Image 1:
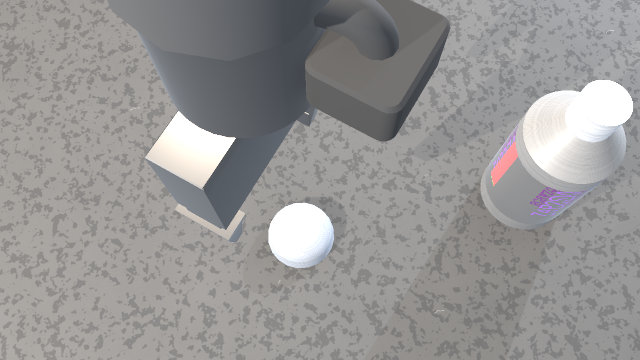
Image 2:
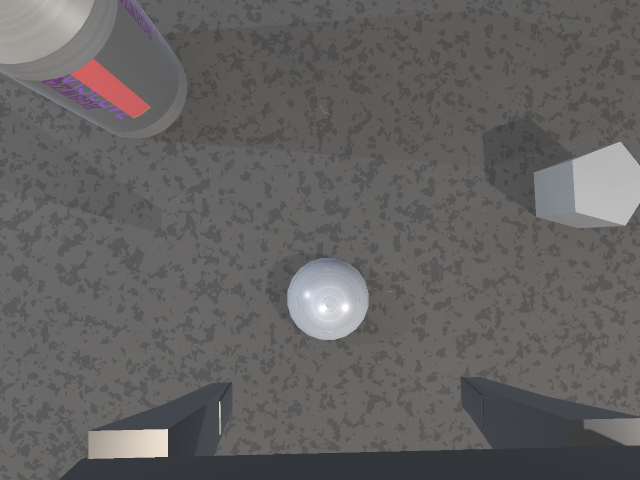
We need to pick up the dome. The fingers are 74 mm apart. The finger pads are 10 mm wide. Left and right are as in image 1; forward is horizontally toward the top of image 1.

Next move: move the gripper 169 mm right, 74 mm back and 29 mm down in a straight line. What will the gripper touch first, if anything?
Nothing
